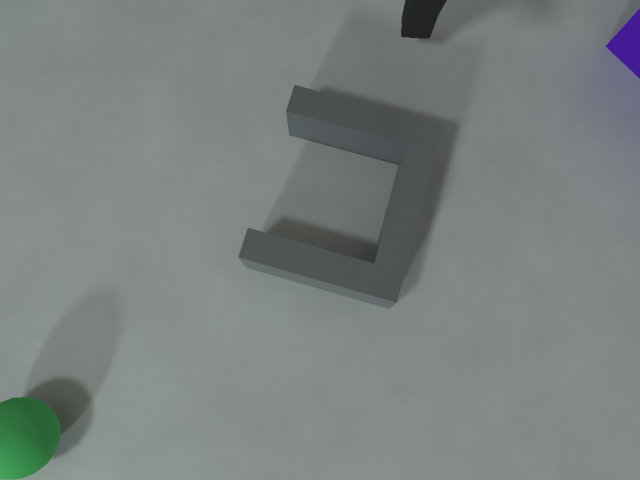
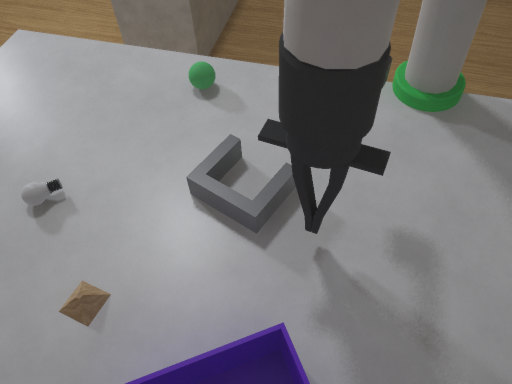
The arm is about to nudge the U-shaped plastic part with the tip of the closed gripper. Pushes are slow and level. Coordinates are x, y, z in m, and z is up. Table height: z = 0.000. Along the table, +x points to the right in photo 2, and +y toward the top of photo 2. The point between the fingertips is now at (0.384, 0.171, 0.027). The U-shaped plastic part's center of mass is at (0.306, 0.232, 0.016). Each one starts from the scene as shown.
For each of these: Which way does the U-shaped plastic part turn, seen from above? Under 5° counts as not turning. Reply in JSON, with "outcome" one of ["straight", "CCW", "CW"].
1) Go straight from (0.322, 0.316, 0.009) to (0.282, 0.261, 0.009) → {"outcome": "CCW"}
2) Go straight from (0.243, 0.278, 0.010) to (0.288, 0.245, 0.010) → {"outcome": "straight"}
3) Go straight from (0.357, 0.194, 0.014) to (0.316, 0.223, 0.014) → {"outcome": "straight"}
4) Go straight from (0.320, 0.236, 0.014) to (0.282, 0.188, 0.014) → {"outcome": "CW"}
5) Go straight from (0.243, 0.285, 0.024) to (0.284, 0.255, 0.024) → {"outcome": "straight"}
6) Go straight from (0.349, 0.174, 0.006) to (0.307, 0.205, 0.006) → {"outcome": "CW"}
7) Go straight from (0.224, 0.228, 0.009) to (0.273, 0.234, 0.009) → {"outcome": "CW"}
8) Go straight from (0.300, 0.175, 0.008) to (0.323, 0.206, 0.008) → {"outcome": "CCW"}
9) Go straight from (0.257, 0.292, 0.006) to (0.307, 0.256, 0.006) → {"outcome": "CW"}
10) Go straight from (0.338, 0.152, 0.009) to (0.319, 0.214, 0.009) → {"outcome": "straight"}
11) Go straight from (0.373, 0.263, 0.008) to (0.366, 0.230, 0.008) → {"outcome": "CW"}
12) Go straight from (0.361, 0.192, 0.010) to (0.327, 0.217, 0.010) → {"outcome": "straight"}
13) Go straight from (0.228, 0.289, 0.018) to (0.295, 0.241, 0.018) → {"outcome": "straight"}
